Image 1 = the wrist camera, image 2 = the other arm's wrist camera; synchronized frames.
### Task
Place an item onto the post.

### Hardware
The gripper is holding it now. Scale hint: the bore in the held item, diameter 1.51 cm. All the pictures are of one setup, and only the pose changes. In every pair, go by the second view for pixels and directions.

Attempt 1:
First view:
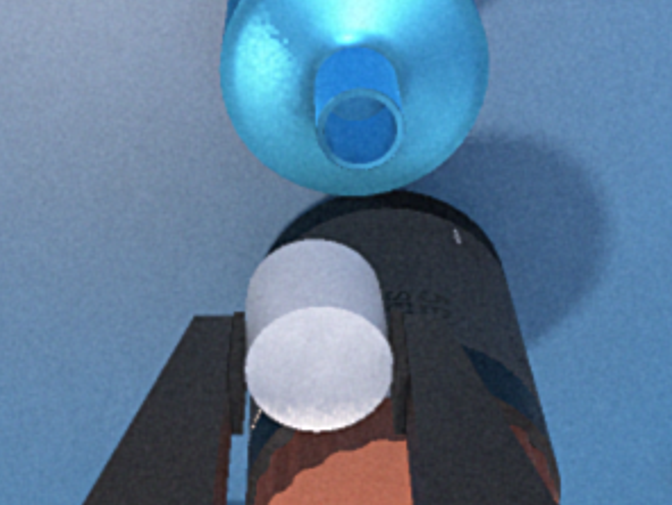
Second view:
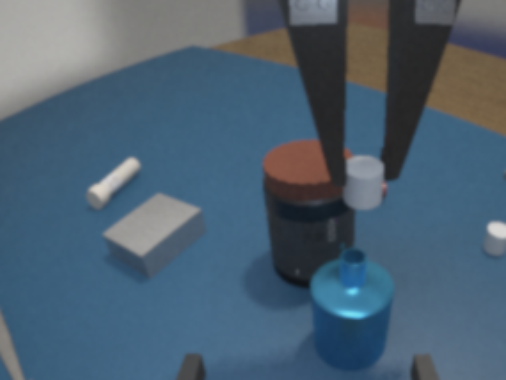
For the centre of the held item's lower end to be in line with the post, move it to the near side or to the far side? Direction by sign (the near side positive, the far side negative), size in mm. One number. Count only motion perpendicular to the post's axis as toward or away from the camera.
15.5
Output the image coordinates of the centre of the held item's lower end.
[362, 197]
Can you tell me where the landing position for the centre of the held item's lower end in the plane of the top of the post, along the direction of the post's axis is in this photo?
[361, 237]

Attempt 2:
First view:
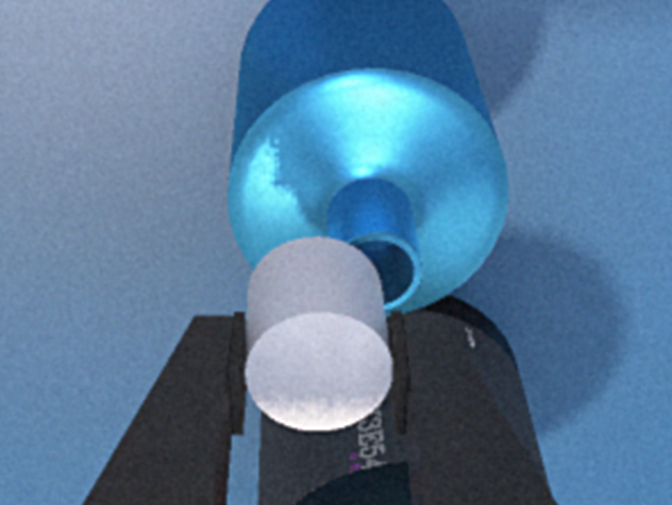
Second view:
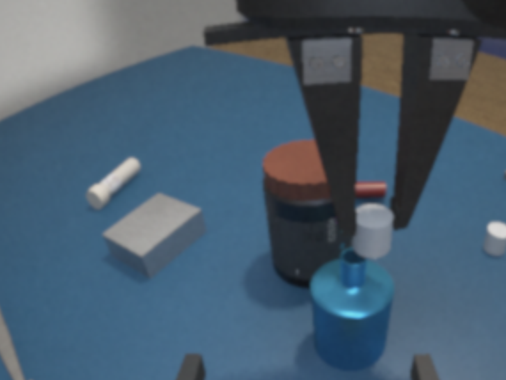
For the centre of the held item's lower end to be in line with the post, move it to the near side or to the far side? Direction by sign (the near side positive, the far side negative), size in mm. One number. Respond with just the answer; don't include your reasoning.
2.4
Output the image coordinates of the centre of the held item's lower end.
[371, 245]
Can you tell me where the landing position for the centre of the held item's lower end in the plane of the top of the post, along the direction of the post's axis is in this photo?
[371, 254]

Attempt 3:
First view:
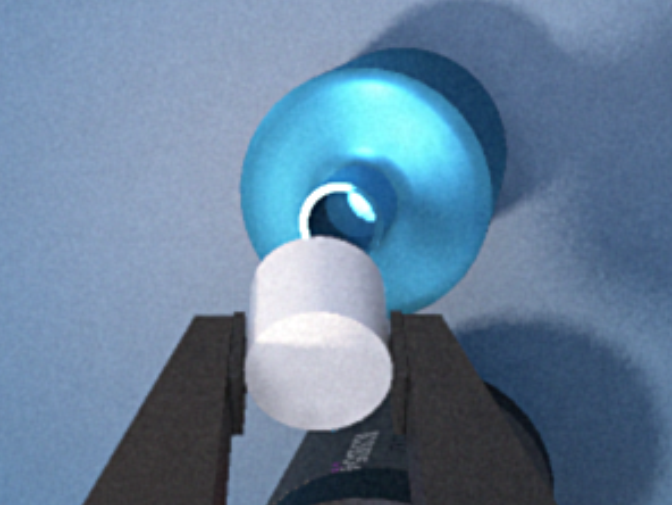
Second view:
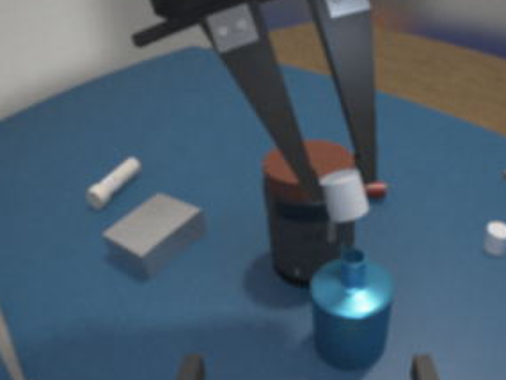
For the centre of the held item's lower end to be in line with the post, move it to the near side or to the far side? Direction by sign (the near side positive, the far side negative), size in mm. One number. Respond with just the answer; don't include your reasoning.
4.0
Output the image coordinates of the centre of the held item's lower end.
[349, 212]
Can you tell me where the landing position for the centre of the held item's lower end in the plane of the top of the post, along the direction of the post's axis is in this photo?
[348, 250]
